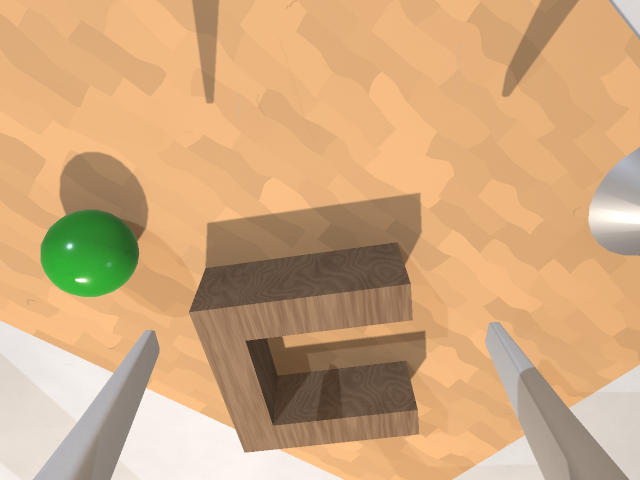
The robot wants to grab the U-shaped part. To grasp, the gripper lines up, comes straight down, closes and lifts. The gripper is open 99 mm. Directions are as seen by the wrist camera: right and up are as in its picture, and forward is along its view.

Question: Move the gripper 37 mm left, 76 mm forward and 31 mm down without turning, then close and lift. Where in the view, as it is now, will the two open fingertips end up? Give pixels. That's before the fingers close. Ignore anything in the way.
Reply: [138, 369] and [346, 364]

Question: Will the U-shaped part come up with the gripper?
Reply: Yes.

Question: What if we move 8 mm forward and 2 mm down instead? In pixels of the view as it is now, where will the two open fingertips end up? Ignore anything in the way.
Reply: [167, 340] and [477, 333]

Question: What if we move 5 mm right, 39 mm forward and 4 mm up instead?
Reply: [206, 305] and [460, 300]

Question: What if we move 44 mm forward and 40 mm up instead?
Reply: [198, 215] and [444, 209]

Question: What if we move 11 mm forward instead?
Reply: [170, 331] and [473, 324]
